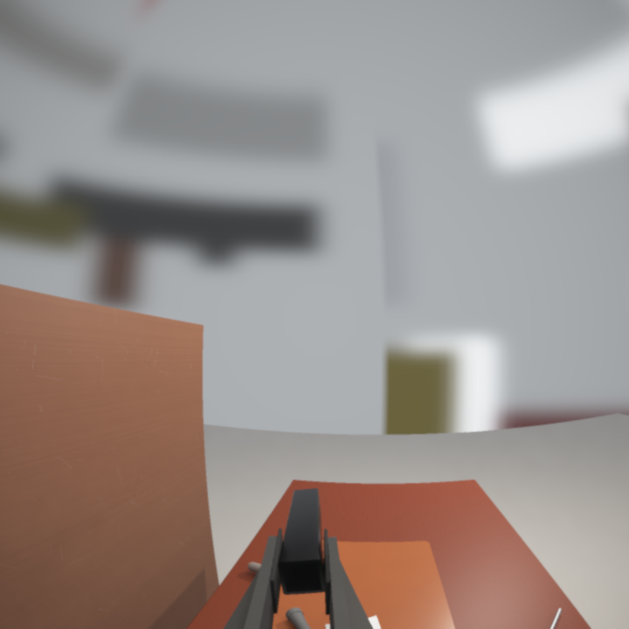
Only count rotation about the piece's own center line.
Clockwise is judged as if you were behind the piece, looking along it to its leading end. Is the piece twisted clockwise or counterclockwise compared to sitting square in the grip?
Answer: Counterclockwise
